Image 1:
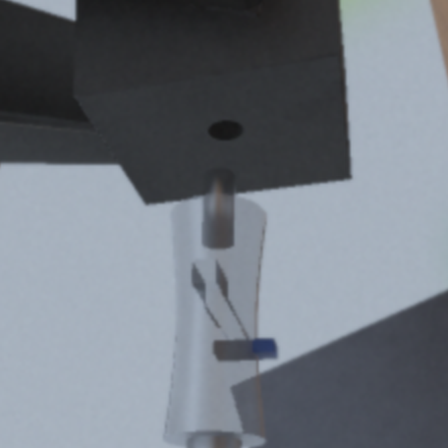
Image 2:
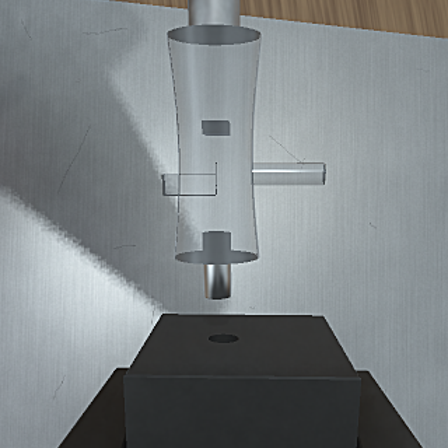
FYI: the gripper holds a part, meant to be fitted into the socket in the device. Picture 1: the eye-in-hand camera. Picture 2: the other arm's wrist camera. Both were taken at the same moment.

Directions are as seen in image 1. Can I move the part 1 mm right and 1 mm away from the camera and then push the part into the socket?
Not yet. Tilt the part's tail end 2° right, pivoting on its tip. Then make that move, and push it straight in.
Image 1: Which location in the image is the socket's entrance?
[225, 130]
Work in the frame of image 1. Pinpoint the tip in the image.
[219, 175]
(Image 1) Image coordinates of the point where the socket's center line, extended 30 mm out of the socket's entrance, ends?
[231, 383]
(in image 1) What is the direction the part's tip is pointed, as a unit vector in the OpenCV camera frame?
[0.02, -0.98, 0.19]
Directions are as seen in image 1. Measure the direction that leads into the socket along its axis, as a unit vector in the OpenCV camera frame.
[-0.02, -0.98, 0.20]
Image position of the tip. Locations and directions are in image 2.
[217, 296]
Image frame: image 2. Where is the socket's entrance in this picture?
[223, 338]
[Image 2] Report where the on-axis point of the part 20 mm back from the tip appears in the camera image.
[215, 133]
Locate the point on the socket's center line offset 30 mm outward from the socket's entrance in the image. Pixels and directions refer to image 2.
[223, 98]
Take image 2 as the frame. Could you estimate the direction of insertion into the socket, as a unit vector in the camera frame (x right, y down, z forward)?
[-0.01, 0.97, 0.25]
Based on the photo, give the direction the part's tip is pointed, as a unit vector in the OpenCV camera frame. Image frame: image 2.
[0.00, 0.96, 0.29]
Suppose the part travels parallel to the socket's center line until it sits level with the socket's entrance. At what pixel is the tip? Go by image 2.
[217, 339]
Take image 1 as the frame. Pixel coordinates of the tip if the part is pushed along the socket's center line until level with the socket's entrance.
[218, 127]
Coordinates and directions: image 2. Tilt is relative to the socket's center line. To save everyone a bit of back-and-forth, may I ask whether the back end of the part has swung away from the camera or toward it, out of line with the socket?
Toward
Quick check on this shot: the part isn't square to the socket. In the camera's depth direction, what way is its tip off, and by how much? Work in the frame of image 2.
Away from the camera, 2°
